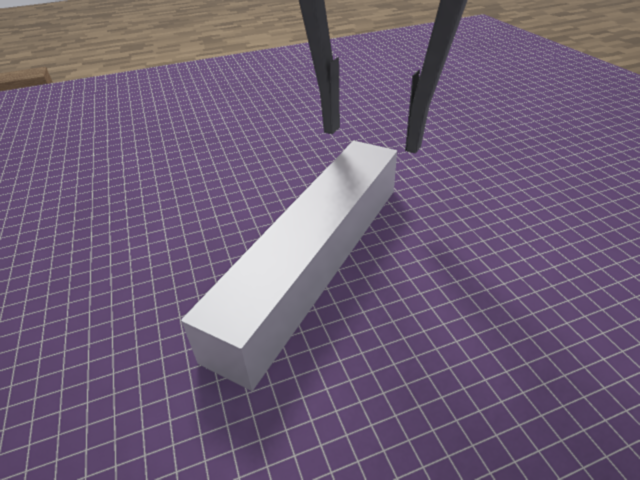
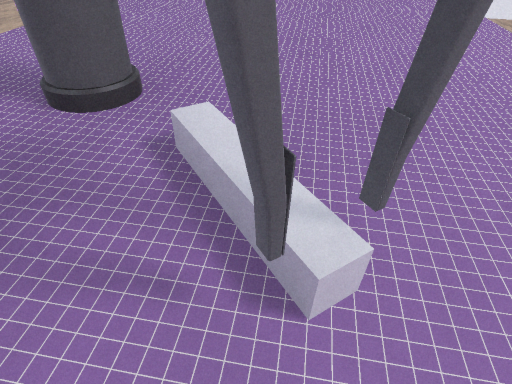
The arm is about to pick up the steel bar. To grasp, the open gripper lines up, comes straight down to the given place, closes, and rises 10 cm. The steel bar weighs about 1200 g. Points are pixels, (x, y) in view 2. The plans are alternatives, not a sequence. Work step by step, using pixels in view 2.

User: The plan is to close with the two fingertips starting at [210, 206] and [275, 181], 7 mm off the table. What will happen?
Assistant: Way in: clear.
The fingers overlap it by 24 mm from their tips.
Width at the pads: 30 mm
Once gripped, the pads press on it head-on.
Weight: about 1200 g
Center of mass: [245, 182], 1 mm horizontally from the middle of where it's gripped
The pads can hold that.
Answer: It's held firmly, and lifts cleanly.

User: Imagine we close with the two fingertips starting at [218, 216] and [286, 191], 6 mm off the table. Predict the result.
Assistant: Way in: clear.
The fingers overlap it by 25 mm from their tips.
Width at the pads: 30 mm
Once gripped, the pads press on it head-on.
Weight: about 1200 g
Center of mass: [245, 182], 10 mm horizontally from the middle of where it's gripped
The pads can hold that.
Answer: It's held firmly, and lifts cleanly.

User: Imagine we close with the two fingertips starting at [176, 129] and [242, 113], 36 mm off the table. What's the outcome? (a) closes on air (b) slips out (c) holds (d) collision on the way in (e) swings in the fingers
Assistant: Way in: clear.
Between the pads: nothing. They close 5 mm short of it.
Answer: a

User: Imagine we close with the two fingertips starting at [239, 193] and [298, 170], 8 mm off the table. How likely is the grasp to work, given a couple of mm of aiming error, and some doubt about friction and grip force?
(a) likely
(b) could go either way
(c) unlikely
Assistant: Way in: a finger hits the steel bar at [241, 167].
Answer: c

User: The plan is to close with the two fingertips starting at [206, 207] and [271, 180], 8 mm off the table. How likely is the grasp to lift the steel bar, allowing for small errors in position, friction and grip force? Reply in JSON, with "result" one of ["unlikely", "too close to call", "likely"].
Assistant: Way in: clear.
The fingers overlap it by 23 mm from their tips.
Width at the pads: 30 mm
Once gripped, the pads press on it head-on.
Weight: about 1200 g
Center of mass: [245, 182], 0 mm horizontally from the middle of where it's gripped
The pads can hold that.
Answer: {"result": "likely"}
